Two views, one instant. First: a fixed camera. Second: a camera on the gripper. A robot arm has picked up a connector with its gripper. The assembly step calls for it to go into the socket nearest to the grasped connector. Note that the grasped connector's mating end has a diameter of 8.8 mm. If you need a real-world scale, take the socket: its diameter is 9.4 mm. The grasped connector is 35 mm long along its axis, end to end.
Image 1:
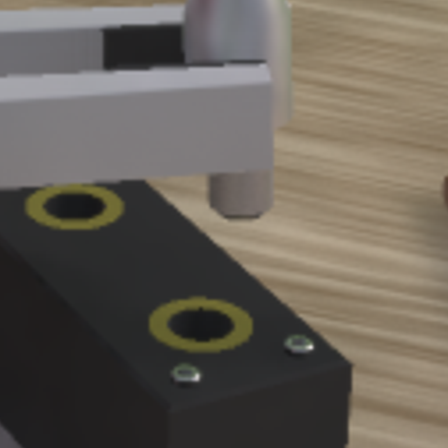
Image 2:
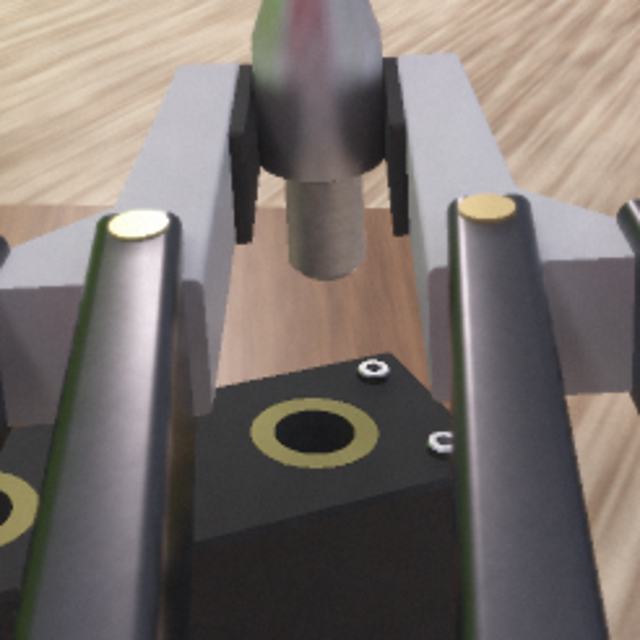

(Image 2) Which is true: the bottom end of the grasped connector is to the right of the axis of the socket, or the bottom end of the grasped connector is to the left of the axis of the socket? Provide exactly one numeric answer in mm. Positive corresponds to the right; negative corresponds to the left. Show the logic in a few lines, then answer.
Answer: Tip at [328, 267], socket at [314, 431]
Gap along the axis ≈ 18.2 mm
Pushed straight in, it lands at [320, 409]
Its miss has a component of 5.1 px to the right
Scale that way ≈ 8.59 px/mm
Offset = 5.1 / 8.59 = 0.6 mm
So: 0.6
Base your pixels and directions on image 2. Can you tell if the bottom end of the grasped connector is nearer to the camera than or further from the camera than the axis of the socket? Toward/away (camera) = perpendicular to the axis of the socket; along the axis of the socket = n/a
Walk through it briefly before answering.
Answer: Image 2: tip at [328, 267], socket at [314, 431]
Image 1: tip at [241, 212], socket at [200, 324]
Let g be the gap along the axis, d the offset away from image 2's camera, and s the offset to the right in image 2
s ≈ 0.6 mm
In image 2 it looks 18.1 mm out along the axis: 0.85 g + 0.52 d = 18.1
In image 1 it looks 5.0 mm across the axis (right is positive): 1.0 d + 0.07 s = 5.0
Solving: g = 18.3 mm, d = 5.0 mm
So: Further
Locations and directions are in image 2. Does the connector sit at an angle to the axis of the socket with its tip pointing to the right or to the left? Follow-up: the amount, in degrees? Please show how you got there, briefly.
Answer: Tip at [328, 267]
30 mm back along its center line: [315, 19]
If it were straight, that would be at [340, 15]
The difference has a component of 24.7 px to the left
At about 9.2 px/mm, that's 24.7 / 9.2 = 2.7 mm
Its tail end leans asin(2.7 / 30) = 5° that way, so its tip points to the right
So: Right, 5°
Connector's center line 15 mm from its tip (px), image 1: [239, 108]
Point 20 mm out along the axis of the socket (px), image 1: [205, 198]
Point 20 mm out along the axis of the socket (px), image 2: [322, 271]
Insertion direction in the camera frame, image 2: [-0.06, 0.97, 0.25]
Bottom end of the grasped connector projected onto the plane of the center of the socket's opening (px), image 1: [237, 327]
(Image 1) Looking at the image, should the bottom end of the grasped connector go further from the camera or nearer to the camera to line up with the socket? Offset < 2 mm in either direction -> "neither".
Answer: neither
